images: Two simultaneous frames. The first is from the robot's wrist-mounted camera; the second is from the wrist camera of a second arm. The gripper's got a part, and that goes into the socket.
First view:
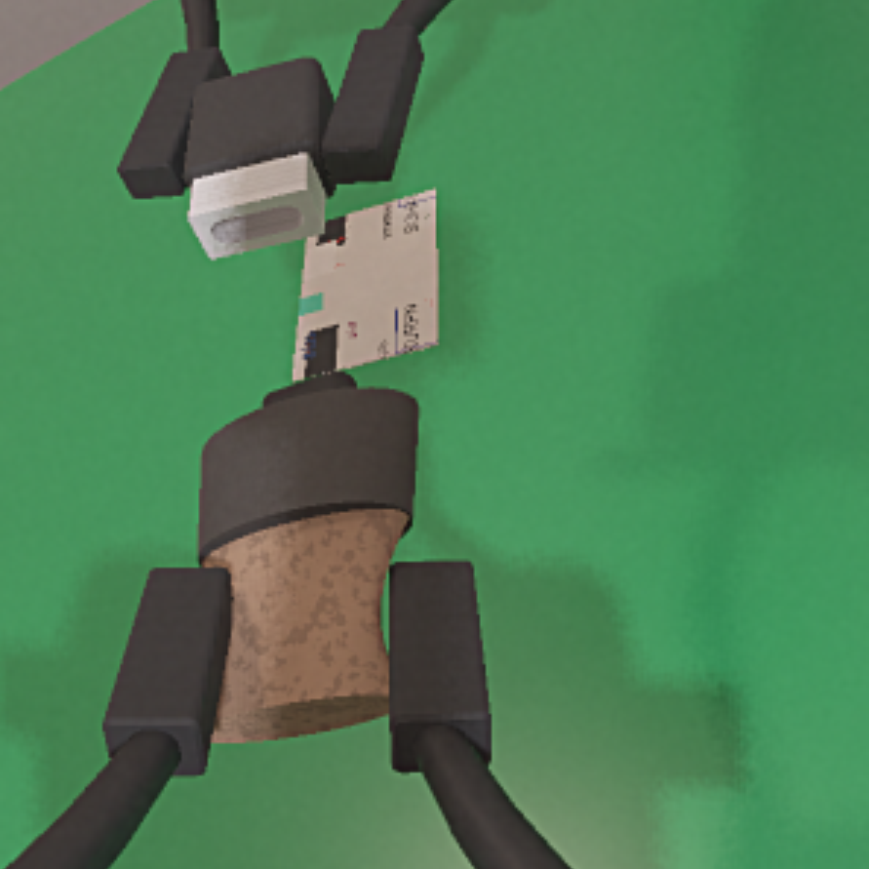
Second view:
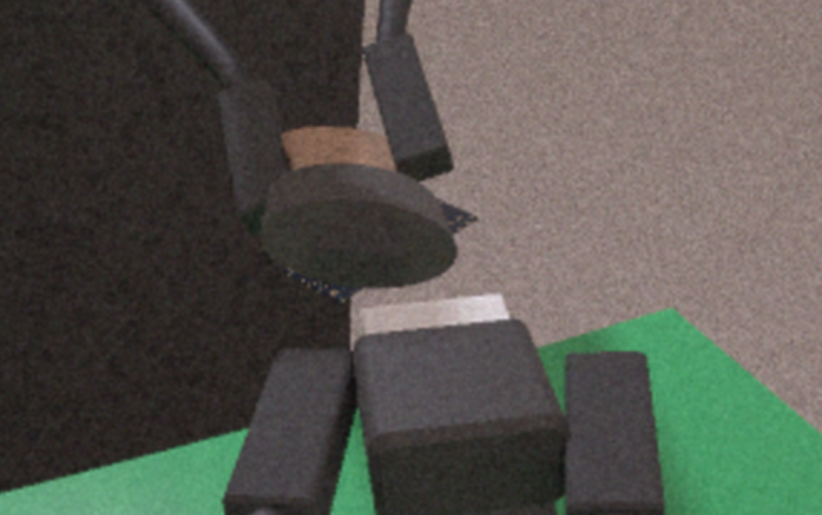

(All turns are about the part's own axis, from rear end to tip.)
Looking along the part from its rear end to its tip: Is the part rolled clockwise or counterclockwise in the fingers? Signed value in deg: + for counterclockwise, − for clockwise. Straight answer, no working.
26
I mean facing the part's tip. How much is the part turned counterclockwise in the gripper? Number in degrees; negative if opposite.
-26
